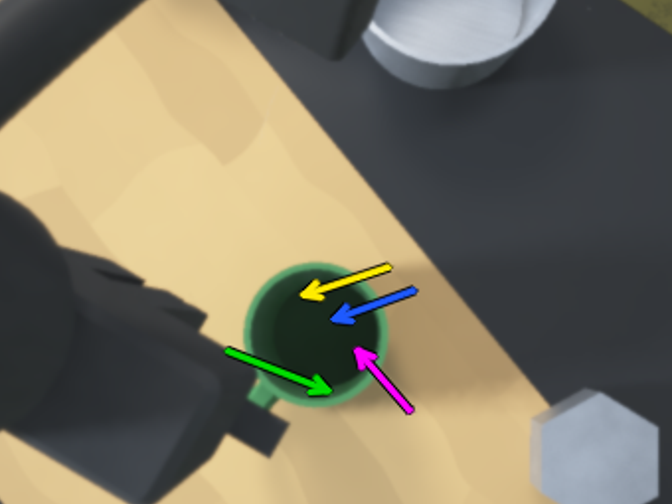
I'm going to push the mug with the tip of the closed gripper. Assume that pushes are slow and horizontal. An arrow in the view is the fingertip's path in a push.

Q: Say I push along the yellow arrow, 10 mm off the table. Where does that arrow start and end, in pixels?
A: From (388, 267) to (303, 295)

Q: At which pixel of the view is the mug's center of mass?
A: (314, 342)

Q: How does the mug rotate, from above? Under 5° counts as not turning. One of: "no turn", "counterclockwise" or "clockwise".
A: counterclockwise
